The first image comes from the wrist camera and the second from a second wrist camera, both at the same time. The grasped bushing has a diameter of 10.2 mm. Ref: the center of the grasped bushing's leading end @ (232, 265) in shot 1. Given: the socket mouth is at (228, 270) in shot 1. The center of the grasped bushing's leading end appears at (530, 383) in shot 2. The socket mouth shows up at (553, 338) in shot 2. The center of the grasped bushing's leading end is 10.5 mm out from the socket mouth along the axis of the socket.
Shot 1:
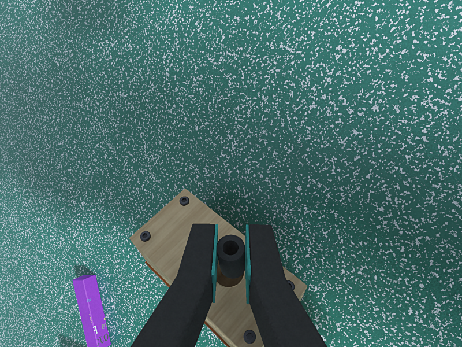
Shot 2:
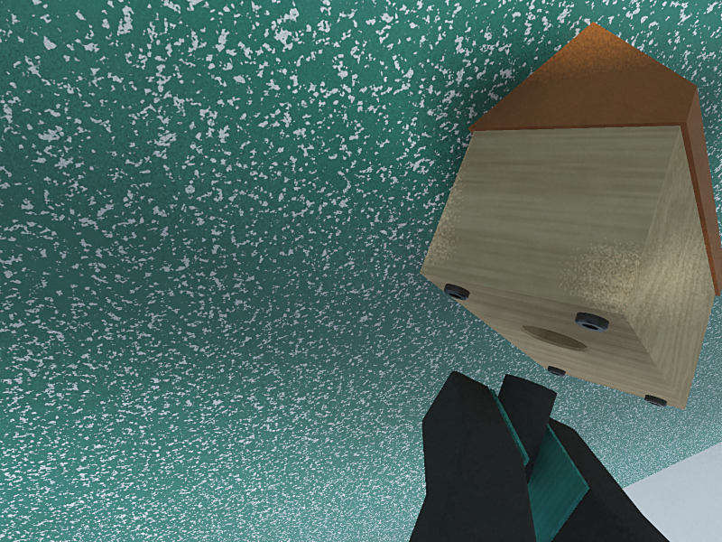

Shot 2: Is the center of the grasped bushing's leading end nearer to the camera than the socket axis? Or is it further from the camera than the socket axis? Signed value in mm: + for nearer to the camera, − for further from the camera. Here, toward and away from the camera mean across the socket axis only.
2.4

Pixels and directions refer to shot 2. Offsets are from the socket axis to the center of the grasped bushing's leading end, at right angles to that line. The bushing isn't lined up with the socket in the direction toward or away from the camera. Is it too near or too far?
Too near

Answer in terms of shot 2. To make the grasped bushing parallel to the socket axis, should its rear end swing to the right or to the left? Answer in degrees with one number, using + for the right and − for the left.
0

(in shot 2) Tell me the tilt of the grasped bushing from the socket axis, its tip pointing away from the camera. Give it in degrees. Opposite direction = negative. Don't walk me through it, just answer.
0
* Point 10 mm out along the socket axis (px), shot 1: (227, 262)
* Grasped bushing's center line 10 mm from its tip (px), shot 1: (231, 256)
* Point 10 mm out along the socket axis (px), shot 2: (538, 385)
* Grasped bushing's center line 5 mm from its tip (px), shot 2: (522, 408)
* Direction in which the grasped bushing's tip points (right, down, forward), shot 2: [0.37, -0.91, 0.18]
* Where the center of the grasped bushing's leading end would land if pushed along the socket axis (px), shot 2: (546, 334)
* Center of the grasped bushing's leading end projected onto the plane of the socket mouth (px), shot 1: (234, 274)

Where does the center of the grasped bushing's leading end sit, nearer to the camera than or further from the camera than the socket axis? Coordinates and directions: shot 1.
Nearer

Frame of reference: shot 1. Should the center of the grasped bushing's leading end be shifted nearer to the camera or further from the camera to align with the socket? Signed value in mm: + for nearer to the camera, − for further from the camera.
-1.8
